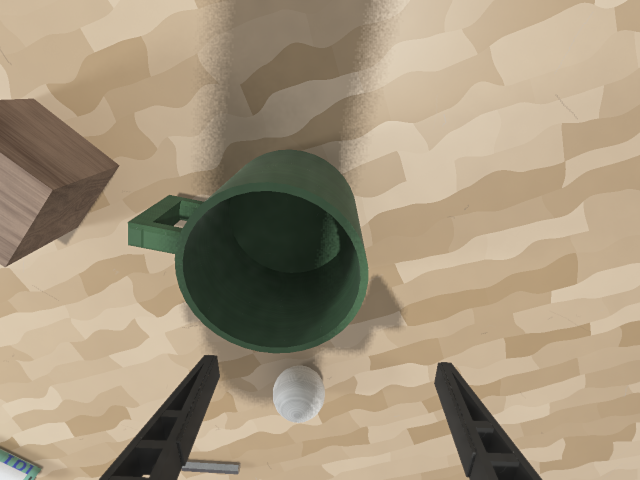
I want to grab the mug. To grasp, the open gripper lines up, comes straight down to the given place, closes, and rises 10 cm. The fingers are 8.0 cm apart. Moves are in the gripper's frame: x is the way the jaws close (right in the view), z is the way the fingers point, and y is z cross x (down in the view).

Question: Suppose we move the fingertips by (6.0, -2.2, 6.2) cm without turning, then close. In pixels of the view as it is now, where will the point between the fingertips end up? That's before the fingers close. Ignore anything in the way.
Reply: (448, 247)

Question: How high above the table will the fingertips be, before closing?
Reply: 5.1 cm

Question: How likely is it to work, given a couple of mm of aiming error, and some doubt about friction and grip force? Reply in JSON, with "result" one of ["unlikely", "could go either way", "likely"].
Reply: {"result": "unlikely"}

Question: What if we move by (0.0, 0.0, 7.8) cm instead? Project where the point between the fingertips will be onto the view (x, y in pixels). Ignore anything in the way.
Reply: (328, 269)

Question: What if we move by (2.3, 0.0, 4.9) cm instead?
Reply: (375, 297)

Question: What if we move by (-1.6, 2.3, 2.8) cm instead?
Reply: (292, 360)

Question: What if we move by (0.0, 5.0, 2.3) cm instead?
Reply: (325, 414)

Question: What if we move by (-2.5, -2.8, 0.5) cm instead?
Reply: (257, 296)

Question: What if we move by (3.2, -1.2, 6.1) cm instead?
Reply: (390, 266)

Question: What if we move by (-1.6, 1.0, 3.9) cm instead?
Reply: (295, 323)

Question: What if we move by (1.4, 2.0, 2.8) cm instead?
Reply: (357, 358)
